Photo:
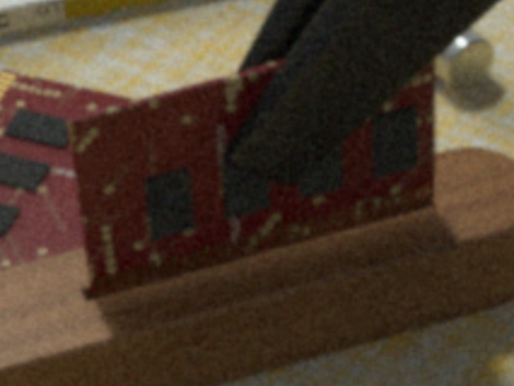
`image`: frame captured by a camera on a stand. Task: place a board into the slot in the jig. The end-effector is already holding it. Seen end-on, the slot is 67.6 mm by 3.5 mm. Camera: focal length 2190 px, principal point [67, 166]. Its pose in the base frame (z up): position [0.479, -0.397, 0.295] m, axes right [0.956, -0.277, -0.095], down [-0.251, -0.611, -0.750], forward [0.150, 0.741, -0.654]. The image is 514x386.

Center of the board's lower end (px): [264, 243]
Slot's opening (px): [260, 247]
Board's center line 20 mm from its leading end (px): [259, 161]
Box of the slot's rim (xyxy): [80, 194, 436, 302]
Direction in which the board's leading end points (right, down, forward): [0.10, 0.74, 0.66]
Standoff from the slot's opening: 2.0 mm
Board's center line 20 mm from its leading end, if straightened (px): [260, 160]
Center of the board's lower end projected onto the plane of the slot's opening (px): [264, 251]

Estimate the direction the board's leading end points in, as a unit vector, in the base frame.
[0.01, 0.01, -1.00]

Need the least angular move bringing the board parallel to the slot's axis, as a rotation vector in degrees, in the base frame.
[-1, 1, 0]

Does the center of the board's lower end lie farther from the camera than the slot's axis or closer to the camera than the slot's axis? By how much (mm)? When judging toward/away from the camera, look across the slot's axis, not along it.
1.1 mm closer

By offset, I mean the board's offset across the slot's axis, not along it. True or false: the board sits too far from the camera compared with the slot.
False

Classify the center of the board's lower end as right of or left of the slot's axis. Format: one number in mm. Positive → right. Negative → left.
0.7

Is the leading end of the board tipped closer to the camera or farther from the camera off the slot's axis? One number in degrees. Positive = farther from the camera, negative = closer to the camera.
1
